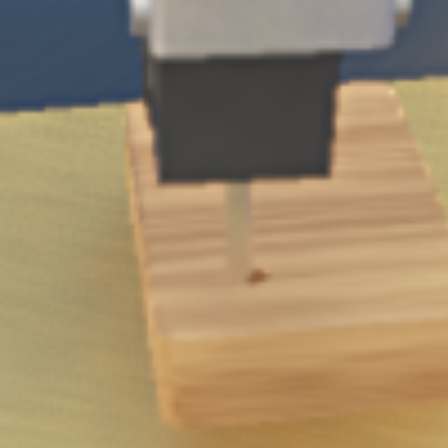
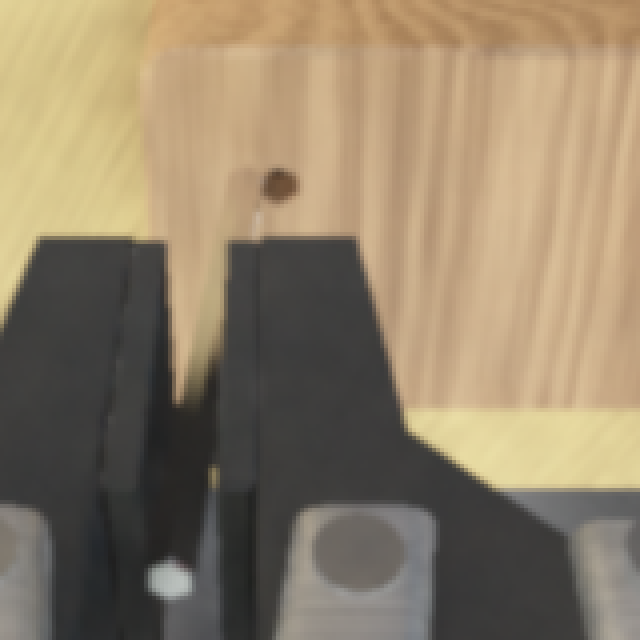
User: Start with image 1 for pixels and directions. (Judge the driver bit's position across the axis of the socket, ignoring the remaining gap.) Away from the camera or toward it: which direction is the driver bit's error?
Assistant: Toward the camera.
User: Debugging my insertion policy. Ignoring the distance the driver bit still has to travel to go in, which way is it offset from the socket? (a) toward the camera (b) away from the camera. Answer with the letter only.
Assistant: a
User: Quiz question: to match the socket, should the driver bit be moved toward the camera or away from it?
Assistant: Away from it
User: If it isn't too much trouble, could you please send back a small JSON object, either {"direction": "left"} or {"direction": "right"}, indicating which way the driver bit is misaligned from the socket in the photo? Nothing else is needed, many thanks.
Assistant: {"direction": "left"}
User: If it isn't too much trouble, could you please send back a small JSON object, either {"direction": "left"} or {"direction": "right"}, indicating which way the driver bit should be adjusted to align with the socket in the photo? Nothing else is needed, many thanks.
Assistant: {"direction": "right"}
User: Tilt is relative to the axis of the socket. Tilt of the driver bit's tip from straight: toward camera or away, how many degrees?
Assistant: Away, 5°
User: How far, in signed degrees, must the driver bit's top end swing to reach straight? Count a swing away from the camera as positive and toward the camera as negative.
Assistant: +5°
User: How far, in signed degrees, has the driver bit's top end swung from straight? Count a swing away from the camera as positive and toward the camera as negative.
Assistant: -5°
